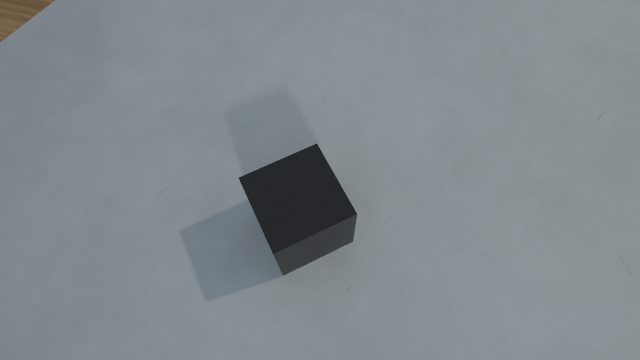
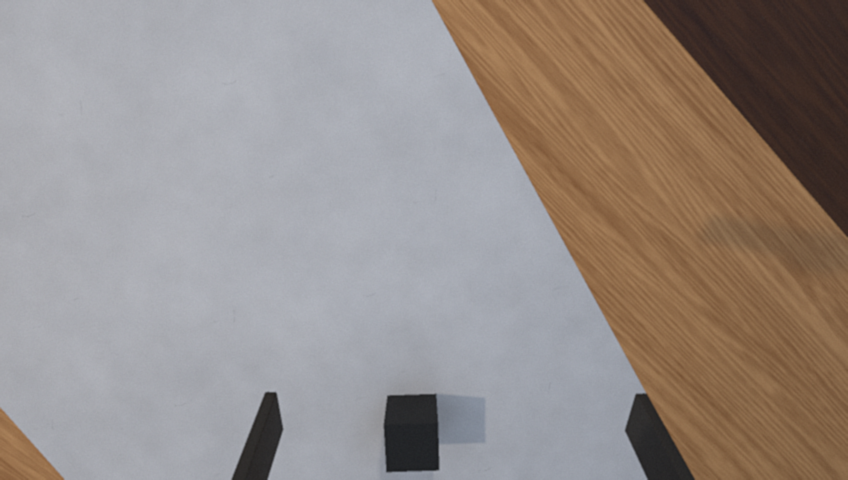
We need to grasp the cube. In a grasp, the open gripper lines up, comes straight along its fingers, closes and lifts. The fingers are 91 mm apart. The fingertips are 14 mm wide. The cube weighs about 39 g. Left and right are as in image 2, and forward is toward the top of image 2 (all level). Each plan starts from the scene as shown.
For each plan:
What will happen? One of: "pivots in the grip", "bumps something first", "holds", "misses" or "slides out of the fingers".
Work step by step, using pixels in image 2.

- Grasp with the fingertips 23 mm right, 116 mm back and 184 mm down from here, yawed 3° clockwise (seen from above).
Open fingertips: (401, 405) and (532, 411)
Their height above the table: 9 mm
Way in: a finger hits the cube at (398, 445).
Answer: bumps something first

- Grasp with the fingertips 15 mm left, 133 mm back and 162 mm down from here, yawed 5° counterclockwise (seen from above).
Open fingertips: (341, 455) and (480, 445)
Their height above the table: 31 mm
Way in: clear.
The fingers overlap it by 6 mm from their tips.
Width at the pads: 35 mm
Once gripped, the pads press on it head-on.
Weight: about 39 g
Center of mass: (412, 431)
The pads can hold that.
Answer: holds

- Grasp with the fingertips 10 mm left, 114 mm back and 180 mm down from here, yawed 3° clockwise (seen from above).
Open fingertips: (352, 406) and (485, 412)
Their height above the table: 13 mm
Way in: clear.
The fingers overlap it by 25 mm from their tips.
Width at the pads: 34 mm
Once gripped, the pads press on it head-on.
Weight: about 39 g
Center of mass: (412, 431)
The pads can hold that.
Answer: holds

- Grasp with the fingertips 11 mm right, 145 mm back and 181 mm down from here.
Open fingertips: (383, 448) and (513, 449)
Their height above the table: 13 mm
Way in: clear.
The fingers overlap it by 22 mm from their tips.
They meet a corner or a slope.
That's too steep for friction to hold.
Answer: slides out of the fingers

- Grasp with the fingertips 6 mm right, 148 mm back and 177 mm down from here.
Open fingertips: (377, 455) and (508, 455)
Their height above the table: 17 mm
Way in: clear.
The fingers overlap it by 18 mm from their tips.
They meet a corner or a slope.
That's too steep for friction to hold.
Answer: slides out of the fingers

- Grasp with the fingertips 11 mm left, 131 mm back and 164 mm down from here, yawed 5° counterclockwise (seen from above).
Open fingertips: (348, 451) and (486, 440)
Their height above the table: 30 mm
Way in: clear.
The fingers overlap it by 8 mm from their tips.
Width at the pads: 34 mm
Once gripped, the pads press on it head-on.
Weight: about 39 g
Center of mass: (412, 431)
The pads can hold that.
Answer: holds
